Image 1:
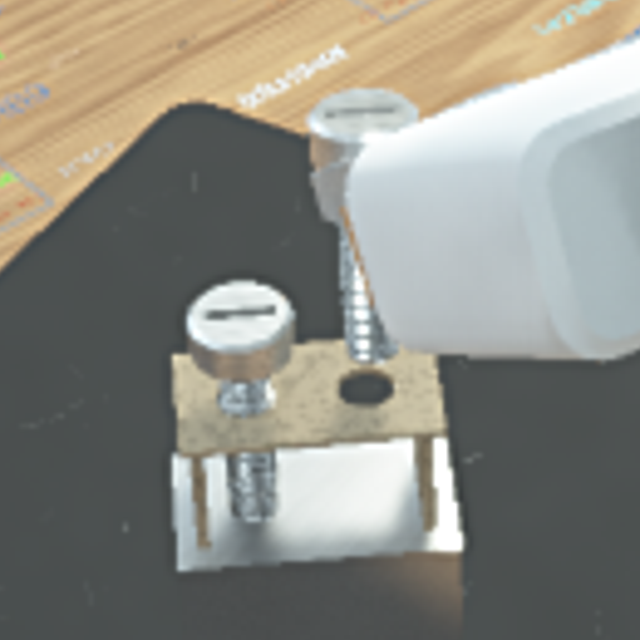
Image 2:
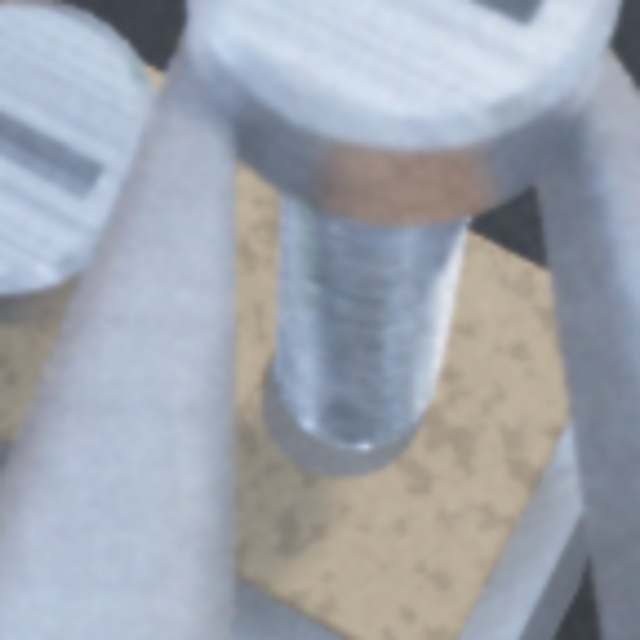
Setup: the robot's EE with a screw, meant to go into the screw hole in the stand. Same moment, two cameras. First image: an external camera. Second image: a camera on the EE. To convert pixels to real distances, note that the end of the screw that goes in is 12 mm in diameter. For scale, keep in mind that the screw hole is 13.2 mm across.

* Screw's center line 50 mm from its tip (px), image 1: [364, 149]
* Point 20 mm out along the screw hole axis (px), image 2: [330, 326]
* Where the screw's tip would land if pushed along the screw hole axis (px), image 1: [373, 387]
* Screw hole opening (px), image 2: [343, 394]
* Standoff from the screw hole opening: 10.9 mm
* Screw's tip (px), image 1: [372, 351]
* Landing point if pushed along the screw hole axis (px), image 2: [360, 410]
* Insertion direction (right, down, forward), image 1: [0.09, 0.70, 0.70]
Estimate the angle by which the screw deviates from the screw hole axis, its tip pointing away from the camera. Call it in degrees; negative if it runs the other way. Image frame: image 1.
-9
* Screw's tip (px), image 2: [355, 376]
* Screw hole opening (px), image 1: [365, 387]
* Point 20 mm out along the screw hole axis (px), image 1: [363, 319]
